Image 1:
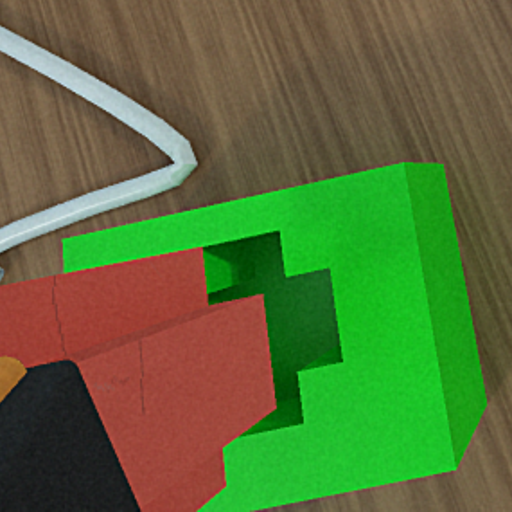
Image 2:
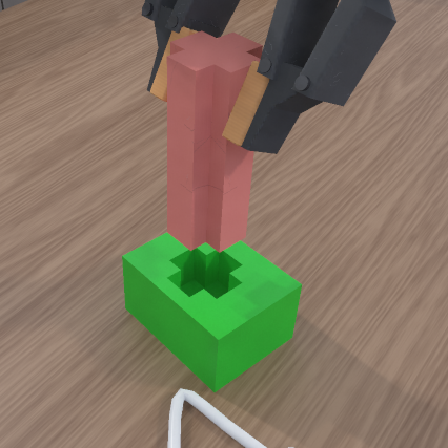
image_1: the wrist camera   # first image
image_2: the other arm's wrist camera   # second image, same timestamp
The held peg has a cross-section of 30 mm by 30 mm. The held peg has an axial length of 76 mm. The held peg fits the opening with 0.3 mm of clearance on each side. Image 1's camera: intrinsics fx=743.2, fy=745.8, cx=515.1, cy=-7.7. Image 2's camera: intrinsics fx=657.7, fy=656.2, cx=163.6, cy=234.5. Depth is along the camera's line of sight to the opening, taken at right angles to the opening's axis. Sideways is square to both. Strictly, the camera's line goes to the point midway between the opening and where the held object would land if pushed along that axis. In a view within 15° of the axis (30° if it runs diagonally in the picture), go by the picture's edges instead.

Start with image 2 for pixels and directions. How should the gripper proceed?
It's lined up and straight, so push it straight in.
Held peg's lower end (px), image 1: (163, 372)
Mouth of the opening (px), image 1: (248, 332)
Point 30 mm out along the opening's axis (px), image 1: (143, 382)
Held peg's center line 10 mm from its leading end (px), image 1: (117, 394)
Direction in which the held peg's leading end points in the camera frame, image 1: [0.11, 0.23, 0.97]
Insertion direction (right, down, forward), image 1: [0.11, 0.23, 0.97]
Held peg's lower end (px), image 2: (207, 226)
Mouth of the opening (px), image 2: (205, 271)
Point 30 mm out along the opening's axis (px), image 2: (207, 217)
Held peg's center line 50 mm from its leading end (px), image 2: (212, 118)
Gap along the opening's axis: 25.4 mm
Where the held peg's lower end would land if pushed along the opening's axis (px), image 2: (204, 271)
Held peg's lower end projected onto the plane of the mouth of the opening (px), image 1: (249, 332)
